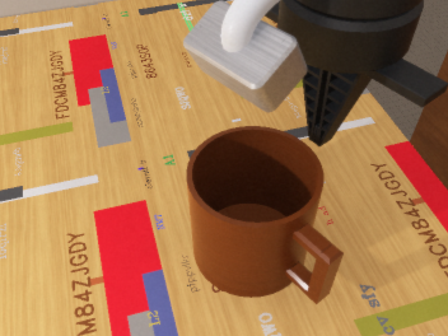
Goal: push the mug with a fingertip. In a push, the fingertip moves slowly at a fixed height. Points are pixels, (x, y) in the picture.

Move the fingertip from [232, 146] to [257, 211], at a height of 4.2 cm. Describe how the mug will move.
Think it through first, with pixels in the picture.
In the picture, it goes mostly down.
The center of mass is at [257, 224]. Projected to the push's height, it's at [257, 217].
The push's line passes through the center of mass.
Pushing down, through the center of mass, slides it with almost no turn.
Answer: It slides along with almost no turn.
